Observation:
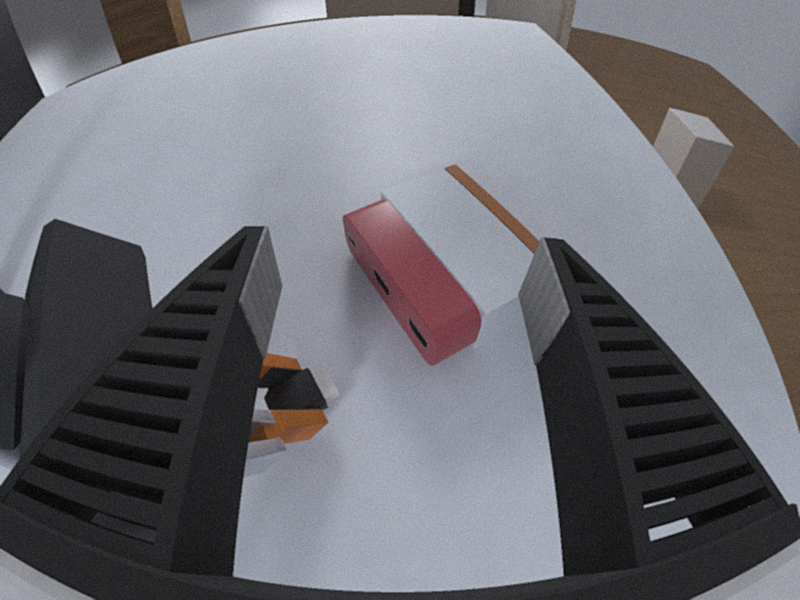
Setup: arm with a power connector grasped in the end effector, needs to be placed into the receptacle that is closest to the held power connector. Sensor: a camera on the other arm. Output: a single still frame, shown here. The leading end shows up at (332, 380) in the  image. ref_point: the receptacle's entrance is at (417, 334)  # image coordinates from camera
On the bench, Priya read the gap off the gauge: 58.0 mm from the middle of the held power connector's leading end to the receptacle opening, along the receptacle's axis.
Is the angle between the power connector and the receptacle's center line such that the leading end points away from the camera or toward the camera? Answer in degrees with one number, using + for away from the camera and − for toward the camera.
0
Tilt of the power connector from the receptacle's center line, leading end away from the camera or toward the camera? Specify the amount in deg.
0°
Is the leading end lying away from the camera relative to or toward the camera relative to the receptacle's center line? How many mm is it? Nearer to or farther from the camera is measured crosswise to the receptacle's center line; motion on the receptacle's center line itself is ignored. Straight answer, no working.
toward, 0.8 mm
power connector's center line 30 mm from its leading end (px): (285, 403)
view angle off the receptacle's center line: 74°
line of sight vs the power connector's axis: 88°
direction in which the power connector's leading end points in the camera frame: [0.86, -0.42, 0.28]
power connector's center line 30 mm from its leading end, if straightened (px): (285, 403)
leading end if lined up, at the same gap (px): (331, 379)
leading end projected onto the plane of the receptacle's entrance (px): (418, 334)
